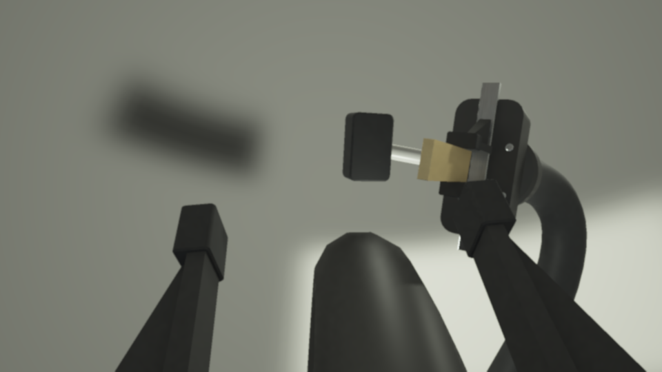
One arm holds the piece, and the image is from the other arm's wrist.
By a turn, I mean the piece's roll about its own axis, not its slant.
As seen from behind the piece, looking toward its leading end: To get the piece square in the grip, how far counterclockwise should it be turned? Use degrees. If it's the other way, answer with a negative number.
-1

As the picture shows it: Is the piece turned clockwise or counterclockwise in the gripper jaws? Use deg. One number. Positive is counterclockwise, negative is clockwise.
-1
